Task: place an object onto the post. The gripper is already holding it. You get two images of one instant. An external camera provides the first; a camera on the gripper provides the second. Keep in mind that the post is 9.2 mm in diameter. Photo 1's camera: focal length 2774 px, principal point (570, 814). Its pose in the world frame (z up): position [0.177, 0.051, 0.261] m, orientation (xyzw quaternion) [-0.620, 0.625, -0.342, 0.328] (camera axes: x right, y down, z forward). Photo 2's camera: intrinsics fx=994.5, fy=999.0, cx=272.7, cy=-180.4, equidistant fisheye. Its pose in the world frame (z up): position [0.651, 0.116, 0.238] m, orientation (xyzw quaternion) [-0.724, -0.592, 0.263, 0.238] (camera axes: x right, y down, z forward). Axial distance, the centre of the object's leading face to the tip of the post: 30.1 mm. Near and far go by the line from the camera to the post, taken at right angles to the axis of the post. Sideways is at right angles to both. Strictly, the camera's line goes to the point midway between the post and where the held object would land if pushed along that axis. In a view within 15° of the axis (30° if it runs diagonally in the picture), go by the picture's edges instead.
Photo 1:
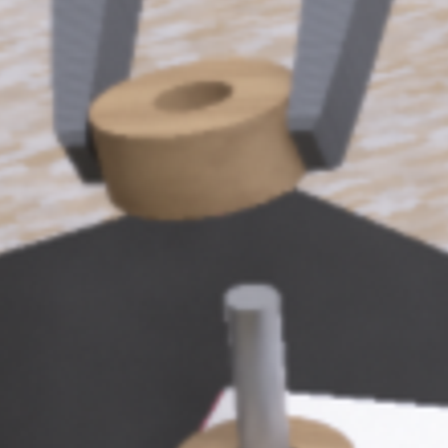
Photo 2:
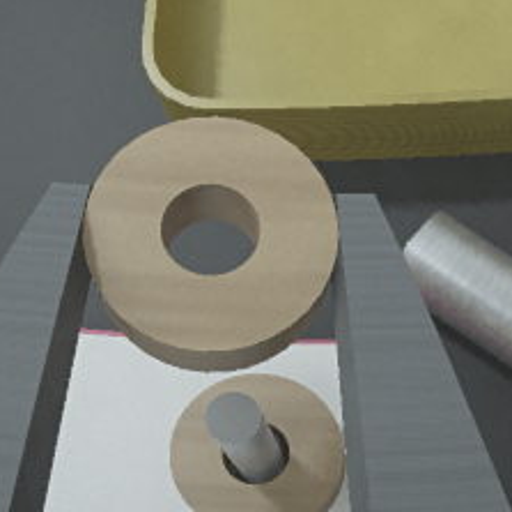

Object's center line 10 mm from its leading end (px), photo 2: (210, 238)
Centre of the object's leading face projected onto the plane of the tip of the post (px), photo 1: (225, 343)
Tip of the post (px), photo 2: (233, 417)
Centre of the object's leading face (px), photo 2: (212, 261)
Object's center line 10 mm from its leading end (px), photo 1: (198, 119)
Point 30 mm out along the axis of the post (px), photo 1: (237, 135)
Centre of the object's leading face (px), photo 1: (210, 178)
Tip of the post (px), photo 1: (251, 297)

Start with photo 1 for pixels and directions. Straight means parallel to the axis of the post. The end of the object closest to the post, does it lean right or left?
It leans right.

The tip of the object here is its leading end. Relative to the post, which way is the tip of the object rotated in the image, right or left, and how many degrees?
Right, 6 degrees

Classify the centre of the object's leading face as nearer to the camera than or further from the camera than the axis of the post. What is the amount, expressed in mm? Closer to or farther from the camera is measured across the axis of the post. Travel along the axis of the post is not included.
15.8 mm nearer

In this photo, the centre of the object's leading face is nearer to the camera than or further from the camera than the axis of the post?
Nearer

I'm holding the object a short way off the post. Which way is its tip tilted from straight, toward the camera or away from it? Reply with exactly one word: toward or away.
toward

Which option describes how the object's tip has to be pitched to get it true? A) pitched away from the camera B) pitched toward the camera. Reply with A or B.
A
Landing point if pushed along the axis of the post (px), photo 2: (238, 324)
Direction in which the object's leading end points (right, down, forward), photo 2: [-0.03, 0.69, 0.72]
